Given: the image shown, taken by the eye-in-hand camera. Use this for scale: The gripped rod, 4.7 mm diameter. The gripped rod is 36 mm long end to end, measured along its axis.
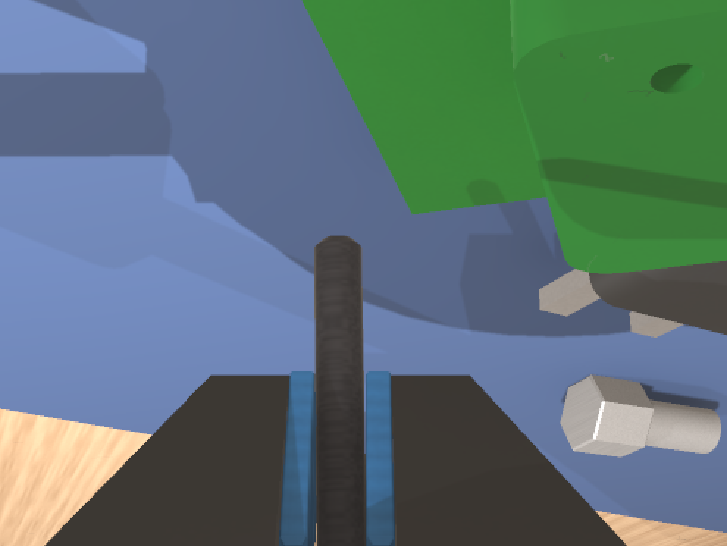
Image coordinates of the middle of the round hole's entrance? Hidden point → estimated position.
[676, 78]
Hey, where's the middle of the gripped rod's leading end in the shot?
[337, 241]
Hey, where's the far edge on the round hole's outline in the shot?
[674, 93]
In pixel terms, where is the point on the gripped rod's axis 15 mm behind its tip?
[339, 386]
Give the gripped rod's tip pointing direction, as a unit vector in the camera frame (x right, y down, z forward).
[-0.02, -0.97, 0.23]
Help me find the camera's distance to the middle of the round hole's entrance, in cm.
12.8 cm
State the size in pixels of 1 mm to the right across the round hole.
10.8
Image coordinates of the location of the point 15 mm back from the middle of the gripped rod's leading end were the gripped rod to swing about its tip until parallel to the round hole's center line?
[337, 383]
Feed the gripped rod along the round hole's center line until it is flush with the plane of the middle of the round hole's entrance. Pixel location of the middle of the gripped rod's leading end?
[337, 137]
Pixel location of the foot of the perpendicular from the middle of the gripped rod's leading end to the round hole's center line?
[687, 190]
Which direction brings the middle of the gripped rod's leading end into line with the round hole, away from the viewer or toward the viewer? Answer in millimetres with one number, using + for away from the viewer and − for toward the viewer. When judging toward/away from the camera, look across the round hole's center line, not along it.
-6
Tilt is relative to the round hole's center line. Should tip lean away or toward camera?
away
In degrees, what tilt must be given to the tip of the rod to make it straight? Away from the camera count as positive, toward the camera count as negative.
+4°
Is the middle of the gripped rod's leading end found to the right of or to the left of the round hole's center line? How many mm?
33 mm left
